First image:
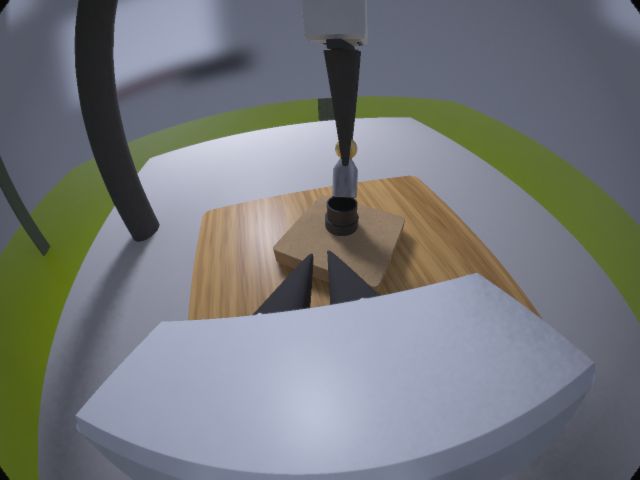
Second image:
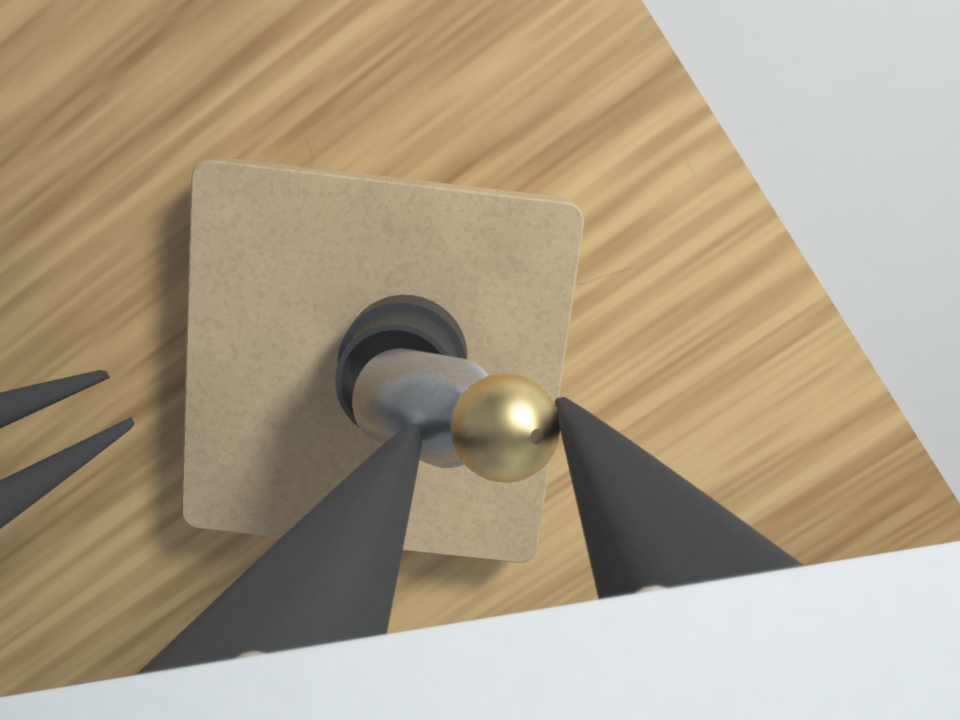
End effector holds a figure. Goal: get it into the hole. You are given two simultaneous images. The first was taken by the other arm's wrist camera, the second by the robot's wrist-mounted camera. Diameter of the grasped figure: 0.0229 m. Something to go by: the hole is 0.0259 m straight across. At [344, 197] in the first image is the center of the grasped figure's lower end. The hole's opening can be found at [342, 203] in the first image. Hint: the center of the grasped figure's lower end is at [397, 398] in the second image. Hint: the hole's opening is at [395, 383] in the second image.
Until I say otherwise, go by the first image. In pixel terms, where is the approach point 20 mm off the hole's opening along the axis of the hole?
[342, 184]
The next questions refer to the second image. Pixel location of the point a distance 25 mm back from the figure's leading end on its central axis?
[452, 413]
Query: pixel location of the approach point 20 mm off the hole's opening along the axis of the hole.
[386, 409]
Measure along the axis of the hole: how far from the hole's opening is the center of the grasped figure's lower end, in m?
0.0062 m
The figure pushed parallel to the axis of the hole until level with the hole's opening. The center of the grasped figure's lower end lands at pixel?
[400, 390]
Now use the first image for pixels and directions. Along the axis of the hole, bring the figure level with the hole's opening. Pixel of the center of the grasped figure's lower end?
[344, 202]
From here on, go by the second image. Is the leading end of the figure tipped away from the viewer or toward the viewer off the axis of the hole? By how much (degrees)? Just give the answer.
20° away
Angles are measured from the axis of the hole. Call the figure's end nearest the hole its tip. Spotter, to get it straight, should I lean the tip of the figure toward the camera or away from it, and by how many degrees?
Toward the camera, 20°
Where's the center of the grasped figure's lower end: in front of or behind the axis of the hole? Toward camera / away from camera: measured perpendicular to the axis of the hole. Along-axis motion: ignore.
behind
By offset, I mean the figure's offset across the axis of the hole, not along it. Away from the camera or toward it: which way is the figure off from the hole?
away
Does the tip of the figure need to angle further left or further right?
Further right
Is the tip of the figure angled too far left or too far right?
Too far left
